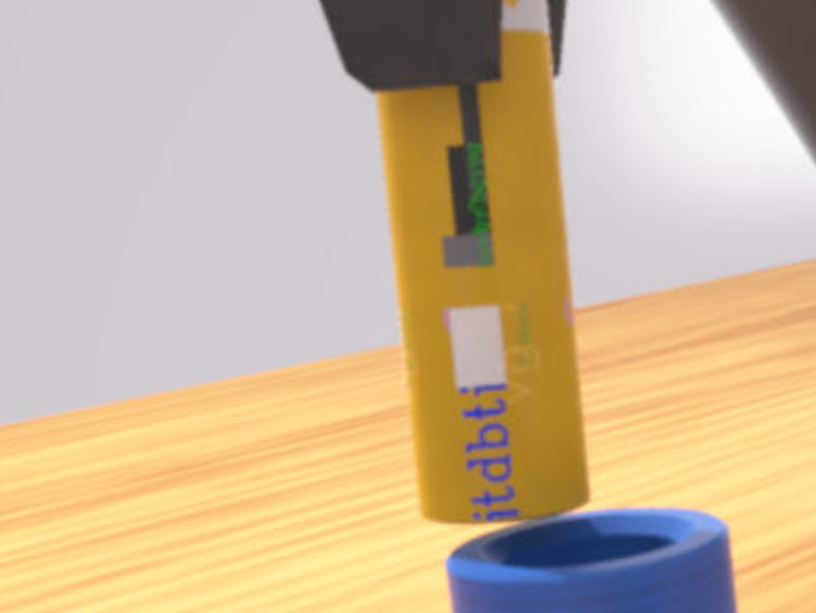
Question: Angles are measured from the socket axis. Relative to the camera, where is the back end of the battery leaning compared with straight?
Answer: Away from the camera

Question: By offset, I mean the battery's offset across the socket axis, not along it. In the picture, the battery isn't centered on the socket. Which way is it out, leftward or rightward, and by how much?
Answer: Leftward, 6 mm

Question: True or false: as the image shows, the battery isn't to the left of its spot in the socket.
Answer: False

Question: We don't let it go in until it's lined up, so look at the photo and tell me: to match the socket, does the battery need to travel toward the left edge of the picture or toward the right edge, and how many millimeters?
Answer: Toward the right edge, 6 mm

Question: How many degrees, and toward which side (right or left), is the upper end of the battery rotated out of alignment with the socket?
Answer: 2° to the right

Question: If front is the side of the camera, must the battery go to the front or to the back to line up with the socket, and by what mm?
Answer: To the front, 6 mm.

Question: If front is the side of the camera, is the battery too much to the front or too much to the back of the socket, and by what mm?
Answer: Too much to the back, 6 mm.

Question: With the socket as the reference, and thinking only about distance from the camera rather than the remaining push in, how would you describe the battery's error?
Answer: Further from the camera than the target
